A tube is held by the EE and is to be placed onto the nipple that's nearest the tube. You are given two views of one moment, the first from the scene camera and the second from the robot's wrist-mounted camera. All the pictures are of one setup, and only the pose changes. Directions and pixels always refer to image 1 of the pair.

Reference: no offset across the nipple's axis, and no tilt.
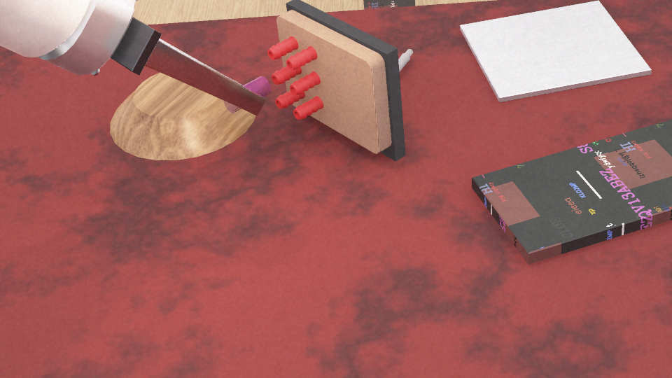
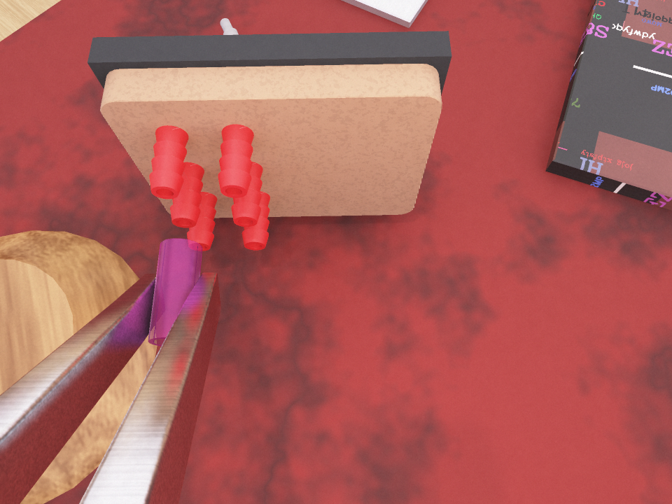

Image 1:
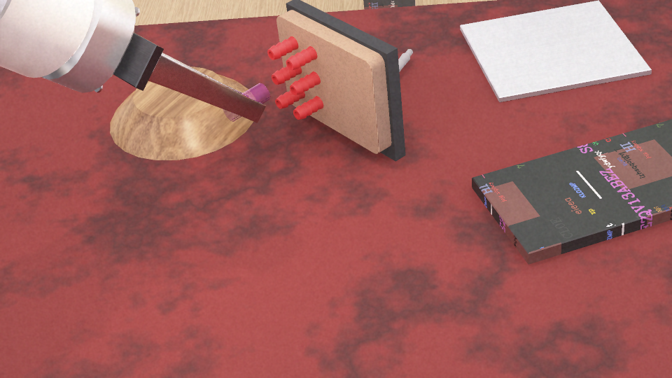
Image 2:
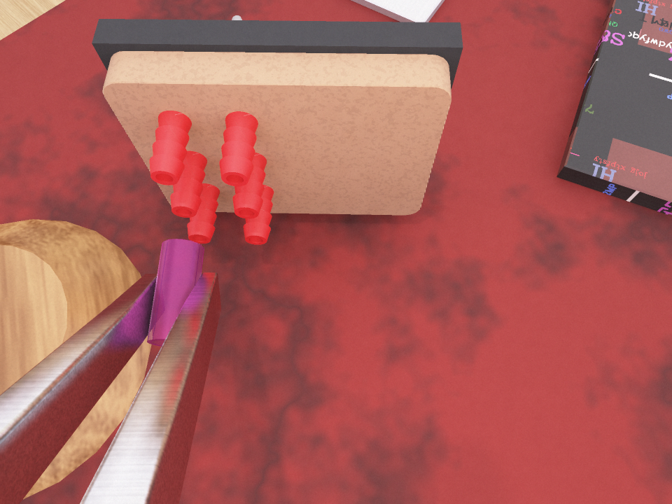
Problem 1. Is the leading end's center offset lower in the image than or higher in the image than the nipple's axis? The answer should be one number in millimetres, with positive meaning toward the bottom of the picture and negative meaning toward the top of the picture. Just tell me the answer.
3
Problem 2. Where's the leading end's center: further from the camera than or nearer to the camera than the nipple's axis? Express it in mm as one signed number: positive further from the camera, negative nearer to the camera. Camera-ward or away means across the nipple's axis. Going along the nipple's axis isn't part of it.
2
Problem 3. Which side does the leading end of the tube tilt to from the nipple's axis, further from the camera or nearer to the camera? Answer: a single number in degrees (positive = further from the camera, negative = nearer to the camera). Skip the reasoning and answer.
-2.0
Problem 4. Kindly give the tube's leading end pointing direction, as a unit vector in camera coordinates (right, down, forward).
[0.75, -0.50, 0.44]
